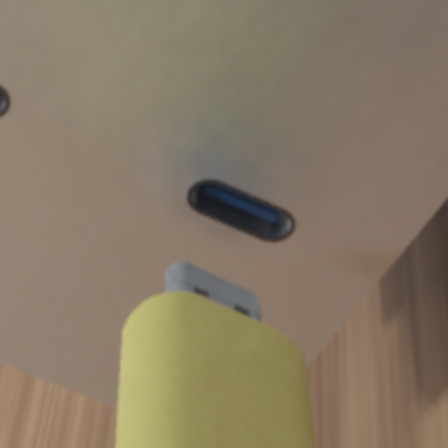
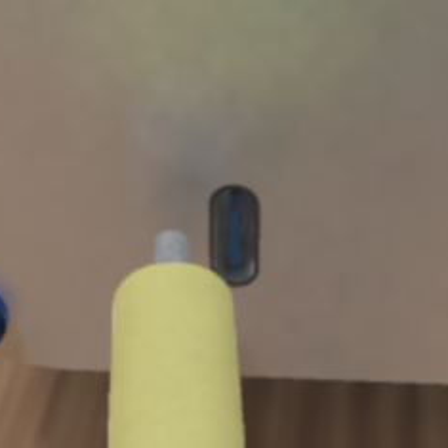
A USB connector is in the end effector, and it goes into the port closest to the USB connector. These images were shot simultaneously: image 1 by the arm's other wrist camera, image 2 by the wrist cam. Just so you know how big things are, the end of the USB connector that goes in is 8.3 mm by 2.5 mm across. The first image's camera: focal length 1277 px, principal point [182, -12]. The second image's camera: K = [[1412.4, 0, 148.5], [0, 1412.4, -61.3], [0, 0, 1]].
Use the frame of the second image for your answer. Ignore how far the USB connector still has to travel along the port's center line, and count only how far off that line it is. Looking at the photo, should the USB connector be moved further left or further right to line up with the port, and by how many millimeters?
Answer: Further right, 4 mm
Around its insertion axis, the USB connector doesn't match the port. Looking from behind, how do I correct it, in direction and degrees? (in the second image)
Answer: Counter-clockwise by 2°
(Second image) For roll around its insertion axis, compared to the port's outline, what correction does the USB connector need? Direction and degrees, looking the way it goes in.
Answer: Counterclockwise 2°
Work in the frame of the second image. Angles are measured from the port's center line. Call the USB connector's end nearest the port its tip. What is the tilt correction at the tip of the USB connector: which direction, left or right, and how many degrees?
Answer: Right, 5°
